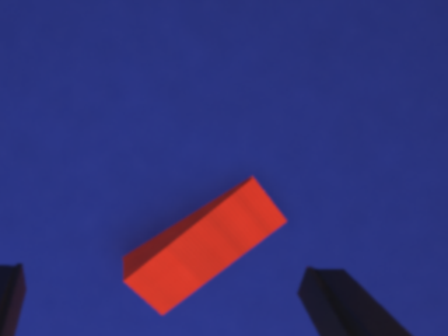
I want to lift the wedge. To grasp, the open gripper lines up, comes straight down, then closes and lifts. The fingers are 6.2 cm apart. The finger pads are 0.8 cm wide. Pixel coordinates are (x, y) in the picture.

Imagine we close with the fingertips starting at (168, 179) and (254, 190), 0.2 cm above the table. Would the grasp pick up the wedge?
No
